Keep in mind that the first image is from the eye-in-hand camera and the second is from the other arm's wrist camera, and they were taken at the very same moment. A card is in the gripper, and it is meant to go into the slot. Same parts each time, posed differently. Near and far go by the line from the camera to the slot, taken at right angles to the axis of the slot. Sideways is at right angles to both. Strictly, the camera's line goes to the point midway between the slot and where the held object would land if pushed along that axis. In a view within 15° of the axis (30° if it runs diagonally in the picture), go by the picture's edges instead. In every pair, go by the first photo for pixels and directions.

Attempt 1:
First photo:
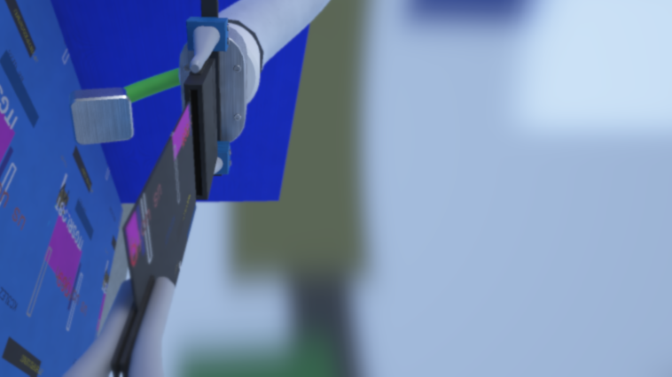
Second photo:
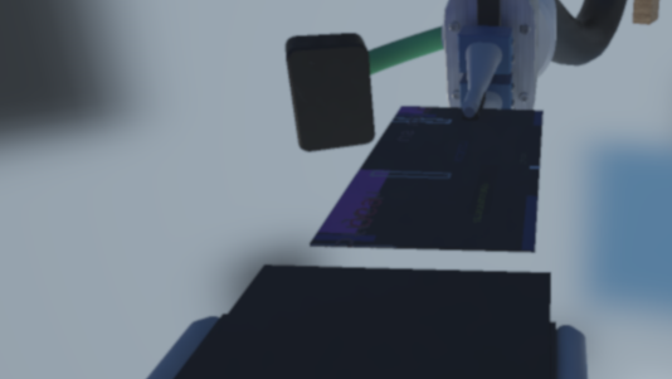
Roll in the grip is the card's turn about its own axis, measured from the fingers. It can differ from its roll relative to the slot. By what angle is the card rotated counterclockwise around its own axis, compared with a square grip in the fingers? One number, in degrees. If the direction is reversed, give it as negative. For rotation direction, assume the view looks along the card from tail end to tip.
0
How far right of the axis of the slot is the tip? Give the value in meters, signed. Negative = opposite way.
0.0000
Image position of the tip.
[192, 157]
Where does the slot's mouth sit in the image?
[196, 146]
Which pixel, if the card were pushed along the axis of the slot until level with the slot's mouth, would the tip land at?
[196, 146]
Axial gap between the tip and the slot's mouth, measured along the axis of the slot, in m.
0.0121 m

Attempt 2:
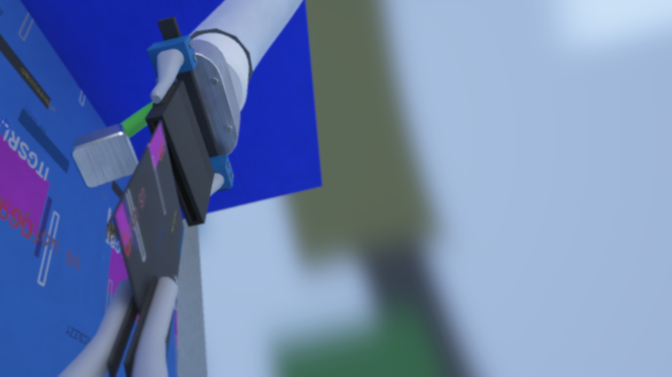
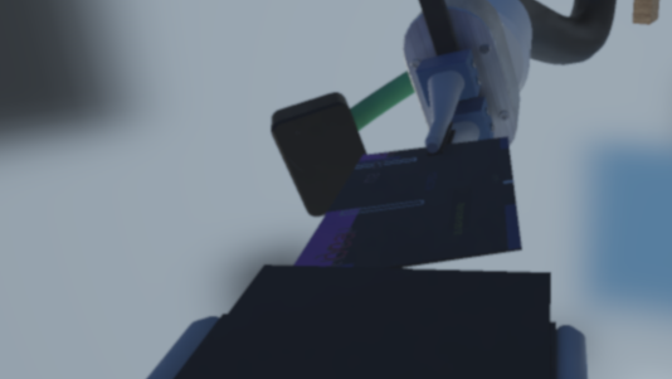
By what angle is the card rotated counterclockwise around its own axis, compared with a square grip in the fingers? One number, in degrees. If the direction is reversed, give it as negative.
8
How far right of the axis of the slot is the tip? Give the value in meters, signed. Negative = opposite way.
-0.0015
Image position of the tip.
[172, 176]
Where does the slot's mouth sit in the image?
[176, 175]
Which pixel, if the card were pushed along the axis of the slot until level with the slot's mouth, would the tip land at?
[174, 170]
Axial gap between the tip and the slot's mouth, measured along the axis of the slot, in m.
0.0056 m

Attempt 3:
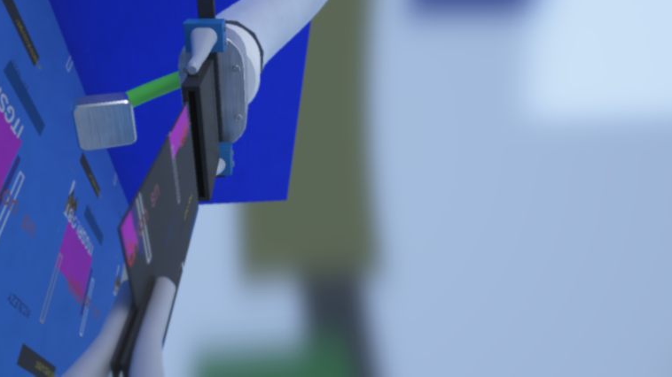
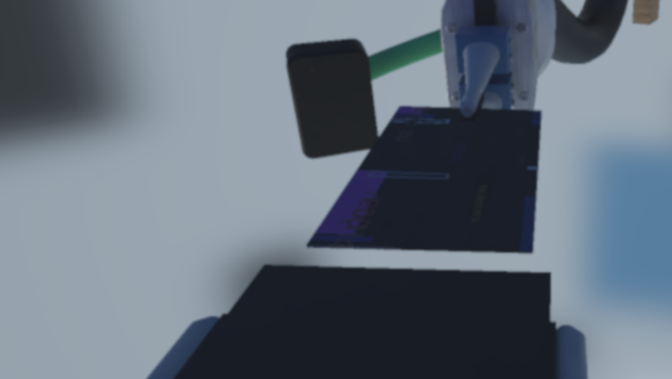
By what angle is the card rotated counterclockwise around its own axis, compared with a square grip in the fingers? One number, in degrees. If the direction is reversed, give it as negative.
2
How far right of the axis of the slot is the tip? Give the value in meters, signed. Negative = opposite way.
-0.0001
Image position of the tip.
[192, 158]
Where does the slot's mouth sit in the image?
[196, 147]
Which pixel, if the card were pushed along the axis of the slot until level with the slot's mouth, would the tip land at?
[196, 146]
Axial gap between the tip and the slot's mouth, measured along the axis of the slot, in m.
0.0118 m
